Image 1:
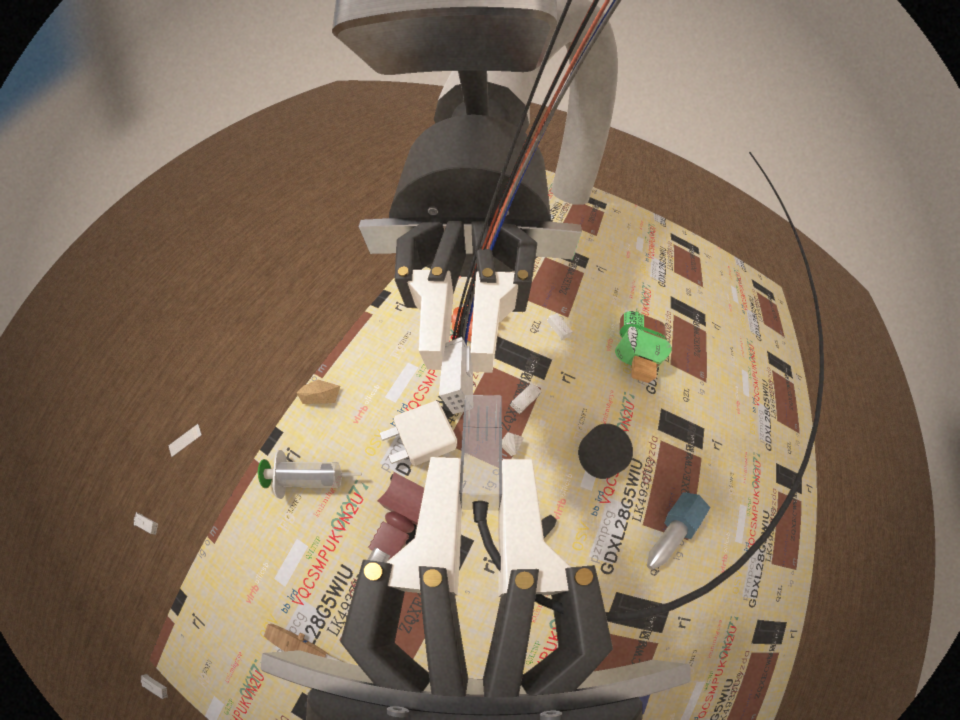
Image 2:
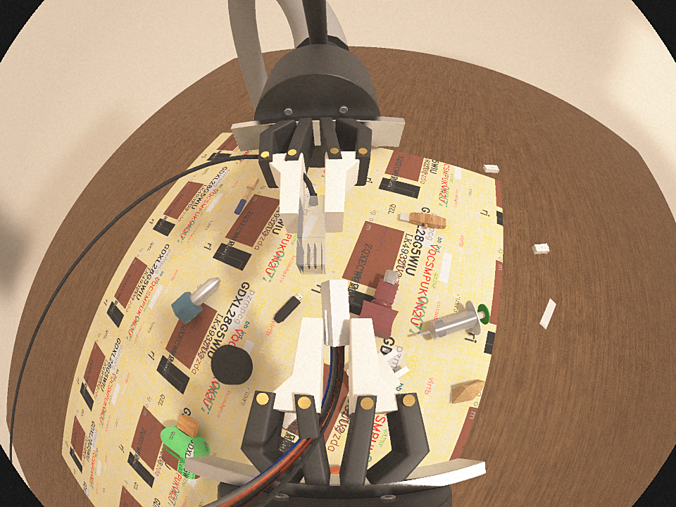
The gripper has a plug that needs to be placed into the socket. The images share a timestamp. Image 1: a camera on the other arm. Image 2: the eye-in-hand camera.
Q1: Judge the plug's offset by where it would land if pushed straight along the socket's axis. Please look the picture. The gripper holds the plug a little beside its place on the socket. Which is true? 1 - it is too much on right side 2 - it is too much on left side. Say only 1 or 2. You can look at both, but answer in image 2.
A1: 1
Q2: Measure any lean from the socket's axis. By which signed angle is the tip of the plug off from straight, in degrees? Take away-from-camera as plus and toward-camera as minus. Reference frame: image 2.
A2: -6.7°
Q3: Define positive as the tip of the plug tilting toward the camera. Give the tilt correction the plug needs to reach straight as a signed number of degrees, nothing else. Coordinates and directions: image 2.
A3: -6.7
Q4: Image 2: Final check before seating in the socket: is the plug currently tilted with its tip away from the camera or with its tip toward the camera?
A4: It is tilted with its tip 6.7° toward the camera.
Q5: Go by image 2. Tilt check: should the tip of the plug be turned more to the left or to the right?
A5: right
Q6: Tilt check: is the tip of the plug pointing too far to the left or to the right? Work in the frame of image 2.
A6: left
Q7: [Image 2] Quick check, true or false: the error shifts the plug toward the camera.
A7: False
